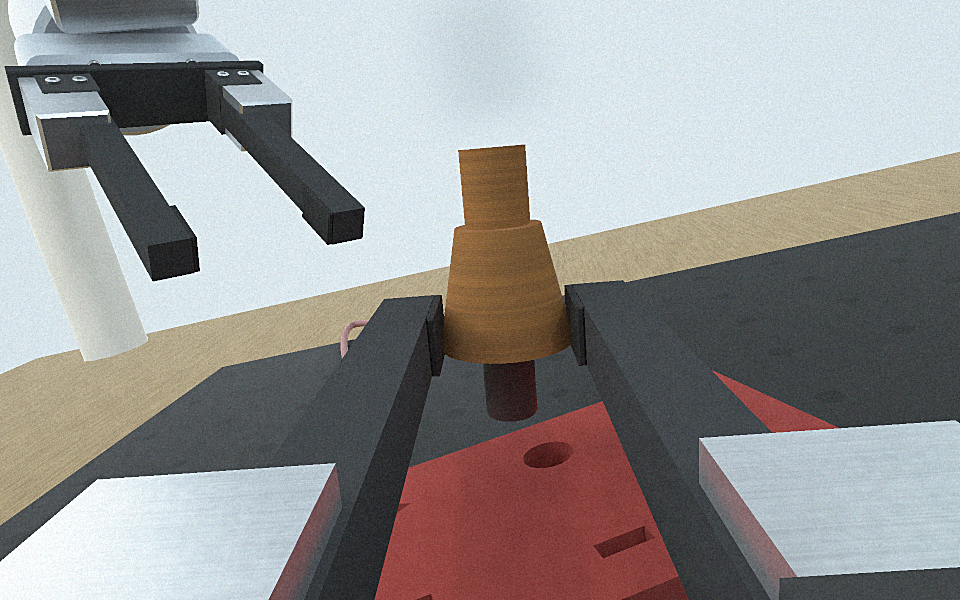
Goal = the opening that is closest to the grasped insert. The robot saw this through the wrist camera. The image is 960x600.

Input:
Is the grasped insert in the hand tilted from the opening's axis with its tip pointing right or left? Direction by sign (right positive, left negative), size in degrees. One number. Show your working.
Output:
Tip at [512, 411]
50 mm back along its center line: [492, 163]
If it were straight, that would be at [452, 170]
The difference has a component of 41.0 px right
At about 5.34 px/mm, that's 41.0 / 5.34 = 7.7 mm
Its back end leans asin(7.7 / 50) = 9° that way, so its tip points left
=> -9
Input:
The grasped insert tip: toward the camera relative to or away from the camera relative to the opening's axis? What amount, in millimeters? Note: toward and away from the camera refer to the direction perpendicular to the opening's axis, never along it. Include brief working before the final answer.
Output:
Tip at [512, 411], opening at [548, 454]
Gap along the axis ≈ 11.0 mm
Pushed straight in, it lands at [524, 459]
Its miss has a component of 0.8 px away from the camera
Scale that way ≈ 2.28 px/mm
Offset = 0.8 / 2.28 = 0.4 mm
=> Away, 0.4 mm
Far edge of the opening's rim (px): [544, 443]
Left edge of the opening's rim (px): [523, 460]
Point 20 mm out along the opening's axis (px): [527, 365]
